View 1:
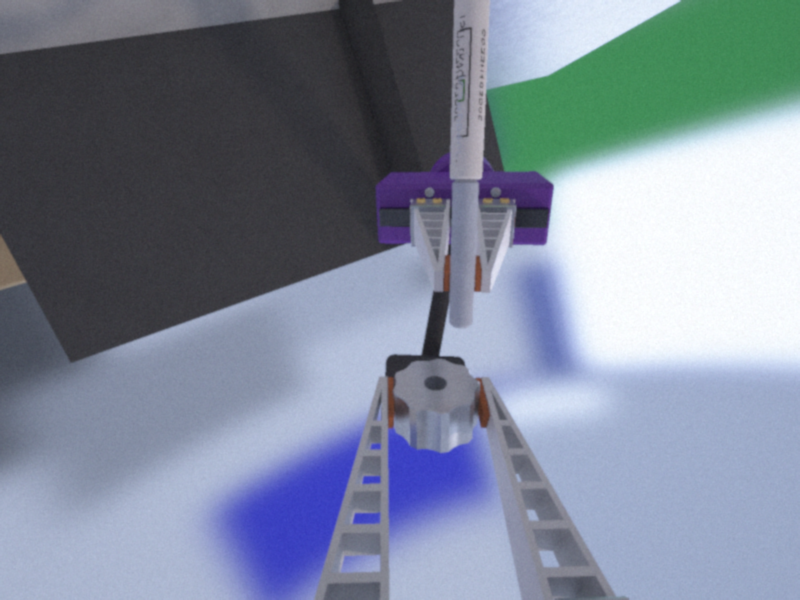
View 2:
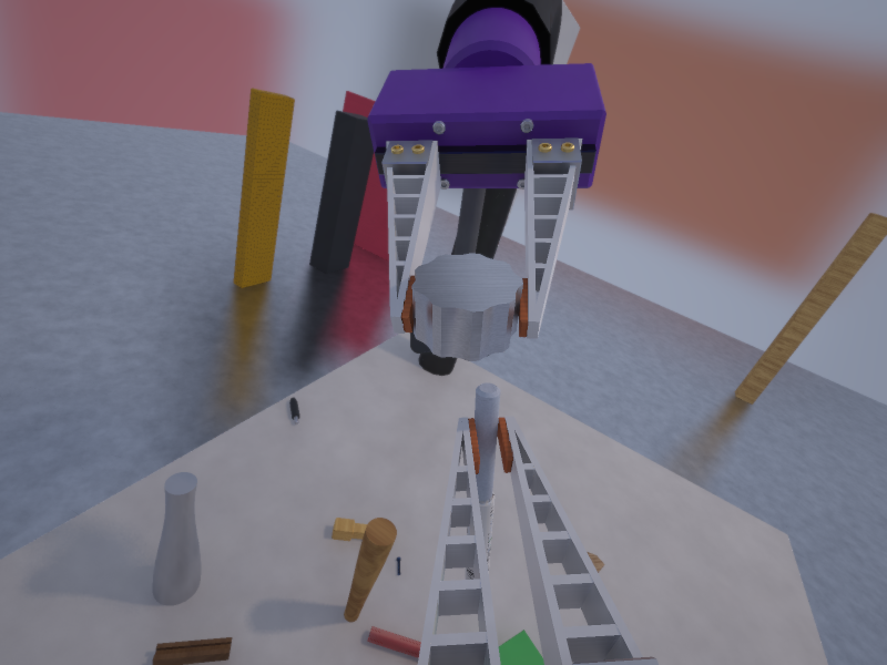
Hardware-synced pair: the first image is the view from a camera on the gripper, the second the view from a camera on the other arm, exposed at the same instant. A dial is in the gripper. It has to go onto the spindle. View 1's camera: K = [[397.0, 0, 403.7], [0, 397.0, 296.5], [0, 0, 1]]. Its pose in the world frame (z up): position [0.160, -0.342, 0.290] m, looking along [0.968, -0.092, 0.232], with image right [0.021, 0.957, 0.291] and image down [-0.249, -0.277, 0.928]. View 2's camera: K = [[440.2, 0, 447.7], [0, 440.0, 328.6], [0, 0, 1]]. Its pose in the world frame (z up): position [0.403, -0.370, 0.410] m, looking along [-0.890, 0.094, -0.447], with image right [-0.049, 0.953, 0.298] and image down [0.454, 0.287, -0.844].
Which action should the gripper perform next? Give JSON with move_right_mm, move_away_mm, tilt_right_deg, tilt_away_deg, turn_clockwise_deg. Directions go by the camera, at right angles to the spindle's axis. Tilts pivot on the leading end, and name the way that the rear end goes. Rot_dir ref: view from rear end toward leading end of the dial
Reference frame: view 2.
{"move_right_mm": 8.1, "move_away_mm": -0.2, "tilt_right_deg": -1, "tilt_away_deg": 11, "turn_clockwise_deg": 0}
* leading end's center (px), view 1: (435, 383)
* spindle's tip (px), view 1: (460, 325)
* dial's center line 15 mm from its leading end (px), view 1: (435, 416)
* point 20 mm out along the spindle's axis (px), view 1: (458, 380)
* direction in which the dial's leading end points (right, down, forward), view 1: [-0.02, -0.90, -0.43]
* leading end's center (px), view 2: (464, 327)
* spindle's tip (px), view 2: (488, 387)
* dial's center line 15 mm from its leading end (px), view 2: (466, 284)
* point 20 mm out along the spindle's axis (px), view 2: (491, 332)
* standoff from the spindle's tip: 20.9 mm
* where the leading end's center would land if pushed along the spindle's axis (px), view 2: (462, 386)
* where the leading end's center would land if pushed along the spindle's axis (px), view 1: (436, 326)

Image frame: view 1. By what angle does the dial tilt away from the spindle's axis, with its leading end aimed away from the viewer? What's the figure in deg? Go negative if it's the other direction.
-11

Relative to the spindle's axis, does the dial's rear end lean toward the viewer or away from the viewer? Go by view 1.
away

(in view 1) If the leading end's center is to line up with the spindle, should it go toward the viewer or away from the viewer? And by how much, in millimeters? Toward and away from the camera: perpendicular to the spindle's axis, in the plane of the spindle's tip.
away, 1.2 mm

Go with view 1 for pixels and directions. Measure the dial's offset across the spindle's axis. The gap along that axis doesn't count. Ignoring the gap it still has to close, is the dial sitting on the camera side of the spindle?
Yes
